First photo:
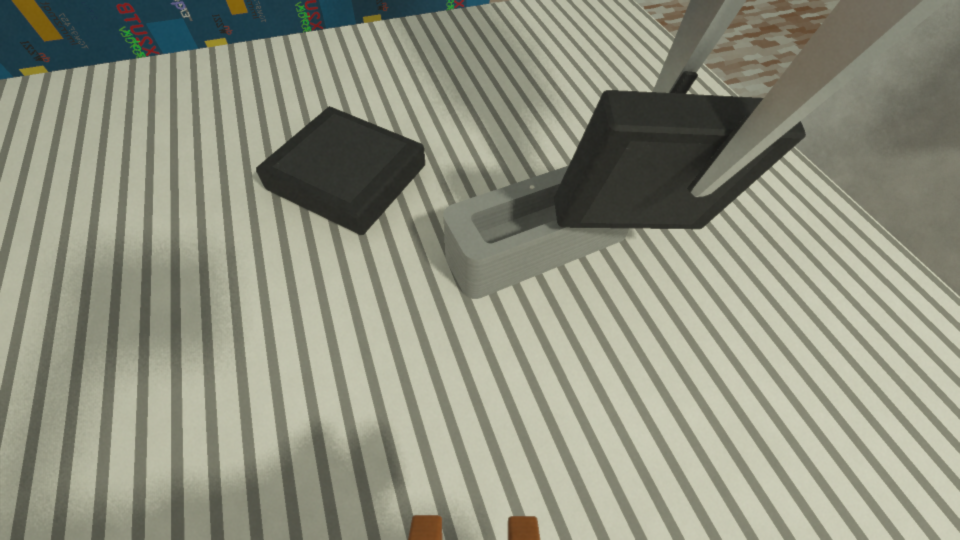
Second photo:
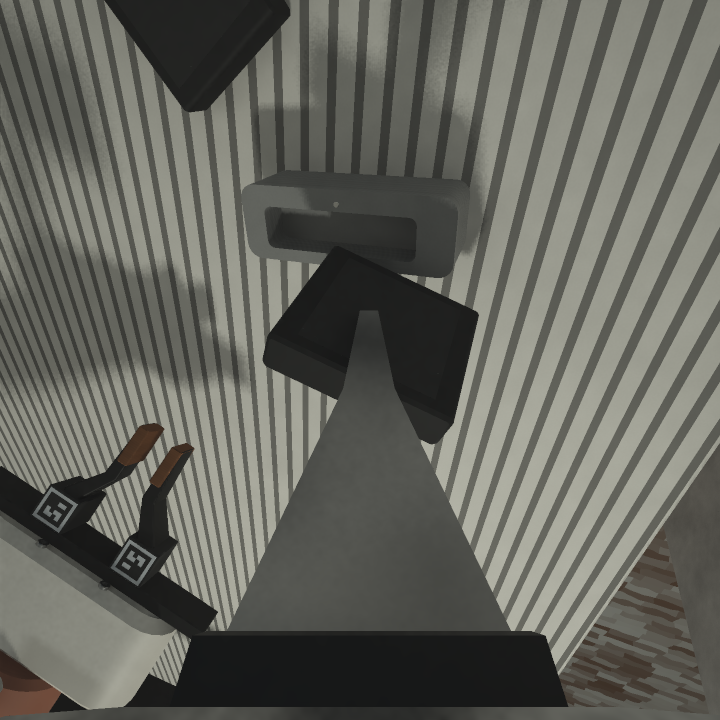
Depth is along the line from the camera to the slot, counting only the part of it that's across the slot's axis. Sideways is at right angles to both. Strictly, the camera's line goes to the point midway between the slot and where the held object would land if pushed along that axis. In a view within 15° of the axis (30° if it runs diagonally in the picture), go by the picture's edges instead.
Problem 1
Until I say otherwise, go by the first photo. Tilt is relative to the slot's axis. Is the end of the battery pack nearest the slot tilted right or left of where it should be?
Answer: left
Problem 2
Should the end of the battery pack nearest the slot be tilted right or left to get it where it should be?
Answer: right
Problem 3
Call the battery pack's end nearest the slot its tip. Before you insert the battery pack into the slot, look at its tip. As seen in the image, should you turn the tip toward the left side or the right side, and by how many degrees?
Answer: The right side, 7 degrees
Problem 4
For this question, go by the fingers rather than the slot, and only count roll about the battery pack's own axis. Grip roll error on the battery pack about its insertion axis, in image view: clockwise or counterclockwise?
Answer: clockwise
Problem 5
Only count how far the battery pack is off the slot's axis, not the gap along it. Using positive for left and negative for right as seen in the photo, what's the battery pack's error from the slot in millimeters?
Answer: -33 mm
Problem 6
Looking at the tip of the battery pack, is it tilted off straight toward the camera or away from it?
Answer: Away
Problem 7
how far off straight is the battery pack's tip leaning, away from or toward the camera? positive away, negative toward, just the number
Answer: +7°
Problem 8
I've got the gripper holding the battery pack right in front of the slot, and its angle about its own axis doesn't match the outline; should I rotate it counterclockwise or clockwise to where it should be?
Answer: Rotate it 22° counterclockwise.
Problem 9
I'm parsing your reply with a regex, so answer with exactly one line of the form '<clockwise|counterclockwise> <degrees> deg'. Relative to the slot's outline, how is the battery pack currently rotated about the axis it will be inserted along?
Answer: clockwise 22 deg
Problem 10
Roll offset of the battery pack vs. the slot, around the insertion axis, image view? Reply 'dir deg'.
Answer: cw 22
